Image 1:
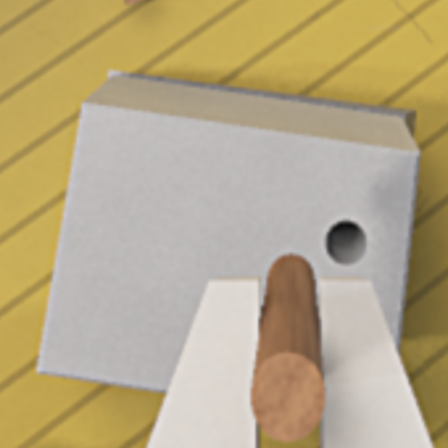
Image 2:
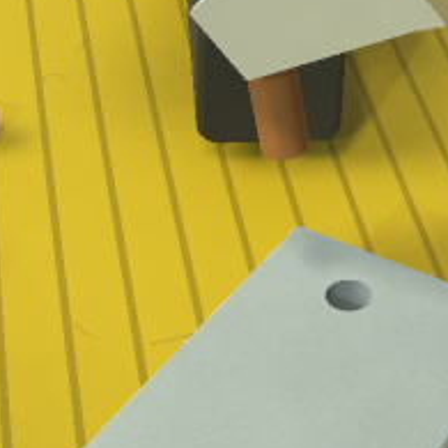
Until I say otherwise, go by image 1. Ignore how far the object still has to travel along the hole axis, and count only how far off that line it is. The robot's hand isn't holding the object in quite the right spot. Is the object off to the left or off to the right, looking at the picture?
It's off to the left.
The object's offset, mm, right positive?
-9 mm
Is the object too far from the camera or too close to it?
Too close to the camera, by 7 mm.
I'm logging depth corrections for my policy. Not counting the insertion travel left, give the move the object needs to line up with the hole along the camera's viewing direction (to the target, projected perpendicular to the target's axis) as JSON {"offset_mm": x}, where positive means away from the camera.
{"offset_mm": 7}
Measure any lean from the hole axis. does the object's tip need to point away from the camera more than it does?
no
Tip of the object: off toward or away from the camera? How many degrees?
Away, 9°
